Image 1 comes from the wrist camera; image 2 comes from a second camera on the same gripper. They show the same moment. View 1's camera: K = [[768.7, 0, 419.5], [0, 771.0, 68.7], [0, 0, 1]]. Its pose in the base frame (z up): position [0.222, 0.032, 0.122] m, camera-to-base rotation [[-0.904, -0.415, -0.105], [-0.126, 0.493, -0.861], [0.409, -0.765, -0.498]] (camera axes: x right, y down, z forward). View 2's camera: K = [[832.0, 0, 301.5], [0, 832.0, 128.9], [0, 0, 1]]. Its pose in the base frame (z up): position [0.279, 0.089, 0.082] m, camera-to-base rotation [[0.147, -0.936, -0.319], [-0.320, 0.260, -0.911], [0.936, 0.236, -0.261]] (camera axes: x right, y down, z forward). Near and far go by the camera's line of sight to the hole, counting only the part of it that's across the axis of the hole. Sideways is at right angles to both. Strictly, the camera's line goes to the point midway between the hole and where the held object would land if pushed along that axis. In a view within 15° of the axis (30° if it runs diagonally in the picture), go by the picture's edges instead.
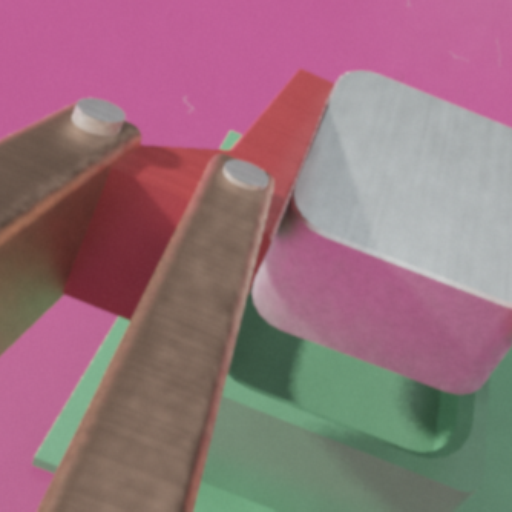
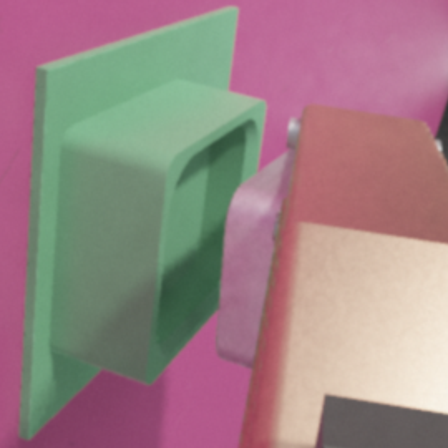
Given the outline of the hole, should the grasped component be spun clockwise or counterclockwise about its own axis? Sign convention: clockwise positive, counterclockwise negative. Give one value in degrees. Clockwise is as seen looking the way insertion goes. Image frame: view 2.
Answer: 0
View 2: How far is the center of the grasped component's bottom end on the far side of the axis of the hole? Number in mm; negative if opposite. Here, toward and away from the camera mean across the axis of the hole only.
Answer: 0.0
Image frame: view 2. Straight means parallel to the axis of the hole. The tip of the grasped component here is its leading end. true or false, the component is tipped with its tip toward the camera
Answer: false
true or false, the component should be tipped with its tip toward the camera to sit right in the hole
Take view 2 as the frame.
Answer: true
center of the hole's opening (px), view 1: [361, 306]
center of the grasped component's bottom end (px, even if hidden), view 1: [387, 264]
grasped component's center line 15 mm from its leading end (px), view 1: [421, 201]
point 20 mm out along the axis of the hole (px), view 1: [409, 227]
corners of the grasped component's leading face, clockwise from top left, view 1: [311, 152], [497, 225], [482, 404], [243, 315]
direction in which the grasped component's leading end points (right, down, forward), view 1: [-0.36, 0.76, 0.54]
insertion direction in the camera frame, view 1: [-0.41, 0.76, 0.50]
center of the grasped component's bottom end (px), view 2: [260, 247]
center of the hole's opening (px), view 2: [211, 232]
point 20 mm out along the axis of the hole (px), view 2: [300, 259]
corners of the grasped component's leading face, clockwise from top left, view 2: [227, 194], [301, 141], [285, 288], [213, 367]
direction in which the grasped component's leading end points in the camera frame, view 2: [-0.93, -0.20, 0.32]
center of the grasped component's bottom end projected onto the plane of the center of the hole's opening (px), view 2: [210, 232]
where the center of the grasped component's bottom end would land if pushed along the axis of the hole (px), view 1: [361, 307]
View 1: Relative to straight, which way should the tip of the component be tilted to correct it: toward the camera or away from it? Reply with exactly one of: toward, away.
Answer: toward
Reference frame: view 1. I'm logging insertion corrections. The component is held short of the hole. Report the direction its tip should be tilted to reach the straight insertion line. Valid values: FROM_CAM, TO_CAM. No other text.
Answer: TO_CAM
